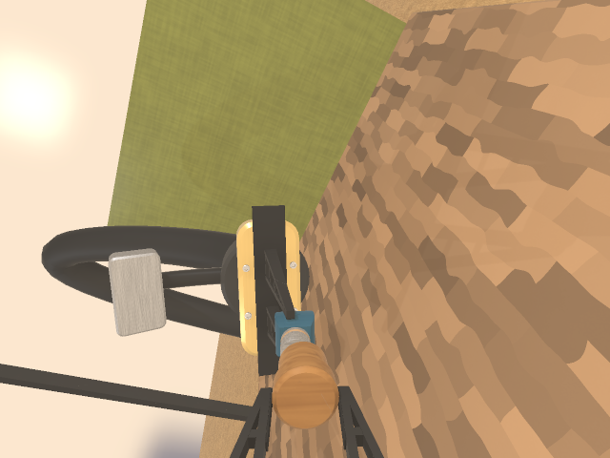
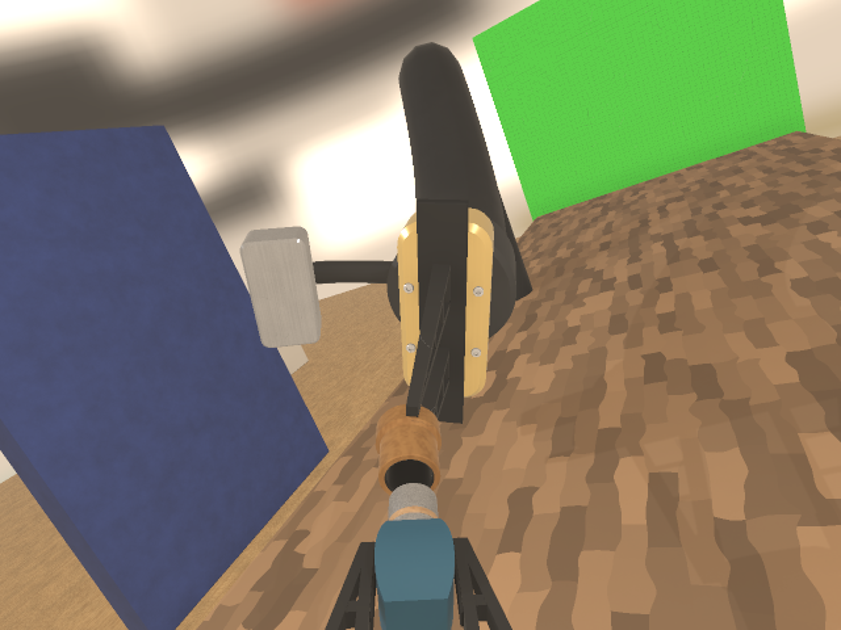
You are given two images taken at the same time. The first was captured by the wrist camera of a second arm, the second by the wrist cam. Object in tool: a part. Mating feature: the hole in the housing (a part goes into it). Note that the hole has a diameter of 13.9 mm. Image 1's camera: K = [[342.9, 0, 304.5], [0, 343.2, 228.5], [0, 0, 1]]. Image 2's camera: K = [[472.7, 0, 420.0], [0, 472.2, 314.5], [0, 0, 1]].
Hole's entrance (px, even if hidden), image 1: x=302, y=364
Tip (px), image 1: x=296, y=354
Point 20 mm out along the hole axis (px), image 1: x=300, y=342
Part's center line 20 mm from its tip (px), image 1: x=295, y=334
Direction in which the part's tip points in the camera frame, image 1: [0.05, 0.10, -0.99]
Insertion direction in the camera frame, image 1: [0.05, 0.10, -0.99]
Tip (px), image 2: x=412, y=499
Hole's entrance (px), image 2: x=409, y=478
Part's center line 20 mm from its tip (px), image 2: x=414, y=564
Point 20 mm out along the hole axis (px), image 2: x=410, y=534
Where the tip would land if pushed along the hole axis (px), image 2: x=411, y=472
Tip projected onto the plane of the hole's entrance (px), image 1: x=296, y=366

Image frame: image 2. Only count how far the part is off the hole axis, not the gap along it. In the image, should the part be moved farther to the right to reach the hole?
No

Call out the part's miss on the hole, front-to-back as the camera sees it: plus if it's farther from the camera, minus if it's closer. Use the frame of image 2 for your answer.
-2.5 mm

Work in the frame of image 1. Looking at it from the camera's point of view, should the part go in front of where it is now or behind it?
front

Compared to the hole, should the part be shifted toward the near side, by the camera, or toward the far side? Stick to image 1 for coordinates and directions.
Toward the near side, 0.7 mm.
